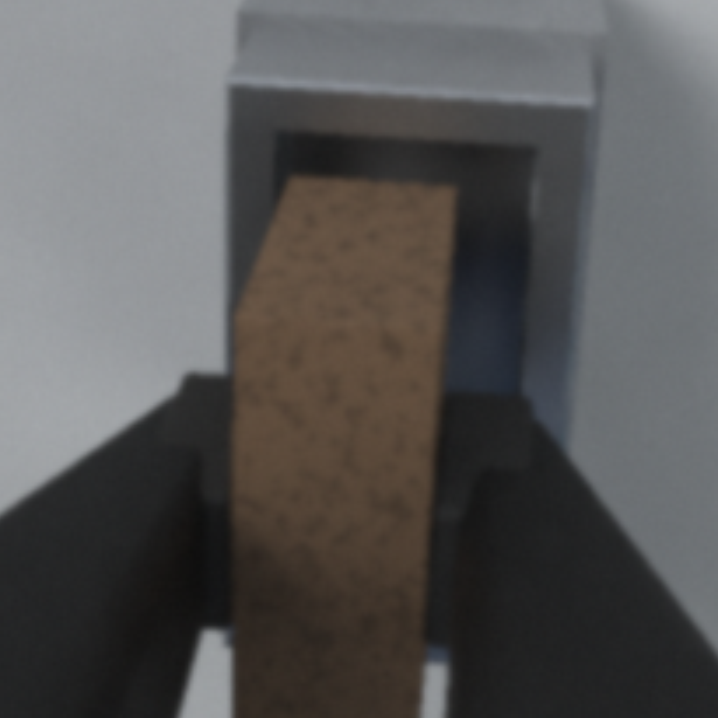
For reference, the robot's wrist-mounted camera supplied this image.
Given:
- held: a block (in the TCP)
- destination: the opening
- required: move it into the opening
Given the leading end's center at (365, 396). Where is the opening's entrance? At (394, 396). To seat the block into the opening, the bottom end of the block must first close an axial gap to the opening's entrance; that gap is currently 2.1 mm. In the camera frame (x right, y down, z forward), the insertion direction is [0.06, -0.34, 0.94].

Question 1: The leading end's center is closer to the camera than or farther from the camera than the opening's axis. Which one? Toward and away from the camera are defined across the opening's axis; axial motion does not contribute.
closer
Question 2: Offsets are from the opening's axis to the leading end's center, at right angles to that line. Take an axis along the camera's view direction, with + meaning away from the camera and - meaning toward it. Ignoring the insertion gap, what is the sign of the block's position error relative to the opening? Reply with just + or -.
-
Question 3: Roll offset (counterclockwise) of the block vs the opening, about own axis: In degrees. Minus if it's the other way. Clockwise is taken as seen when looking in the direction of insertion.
0
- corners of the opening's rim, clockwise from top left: (274, 129), (540, 146), (502, 635), (266, 616)
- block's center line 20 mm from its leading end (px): (334, 550)
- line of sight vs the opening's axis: 28°
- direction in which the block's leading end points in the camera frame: [0.06, -0.34, 0.94]
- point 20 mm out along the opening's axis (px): (370, 547)
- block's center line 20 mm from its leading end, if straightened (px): (334, 550)
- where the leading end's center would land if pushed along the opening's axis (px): (367, 382)
